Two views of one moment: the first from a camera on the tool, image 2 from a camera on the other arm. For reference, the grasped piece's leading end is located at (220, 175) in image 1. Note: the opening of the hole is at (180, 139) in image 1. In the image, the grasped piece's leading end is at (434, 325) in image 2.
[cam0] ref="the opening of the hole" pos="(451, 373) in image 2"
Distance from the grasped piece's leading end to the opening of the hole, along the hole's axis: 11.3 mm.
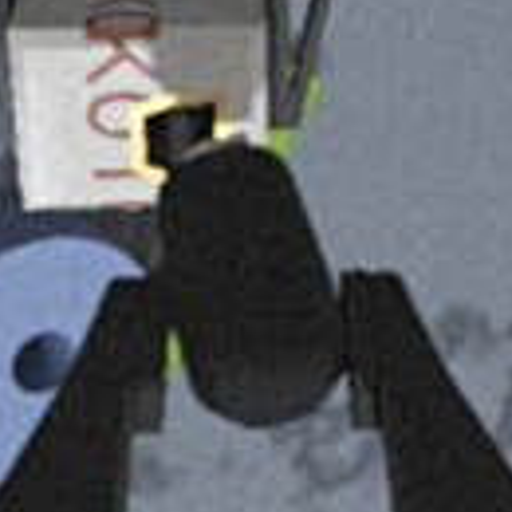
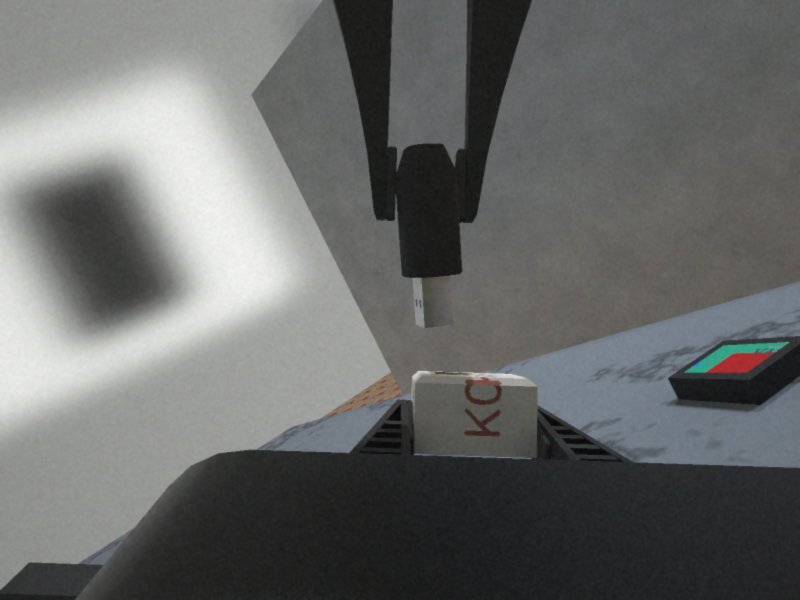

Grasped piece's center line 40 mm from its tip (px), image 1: (267, 357)
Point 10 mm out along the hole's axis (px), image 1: (176, 186)
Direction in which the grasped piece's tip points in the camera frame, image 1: [-0.12, -0.26, 0.96]
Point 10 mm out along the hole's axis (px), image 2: (452, 331)
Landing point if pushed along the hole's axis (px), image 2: (433, 373)
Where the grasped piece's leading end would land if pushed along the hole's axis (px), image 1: (221, 122)

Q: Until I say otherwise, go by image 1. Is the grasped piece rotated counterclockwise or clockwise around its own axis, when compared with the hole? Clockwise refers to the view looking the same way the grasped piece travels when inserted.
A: Counterclockwise

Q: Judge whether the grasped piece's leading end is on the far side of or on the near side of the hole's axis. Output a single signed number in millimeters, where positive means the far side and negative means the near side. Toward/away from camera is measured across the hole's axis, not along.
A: -2

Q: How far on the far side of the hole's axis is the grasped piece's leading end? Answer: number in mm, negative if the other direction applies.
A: -2

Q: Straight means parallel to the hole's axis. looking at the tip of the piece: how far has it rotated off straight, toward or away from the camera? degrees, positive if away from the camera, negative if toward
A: +10°

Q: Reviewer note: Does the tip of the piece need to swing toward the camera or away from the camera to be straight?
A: The tip needs to swing 10° toward the camera.
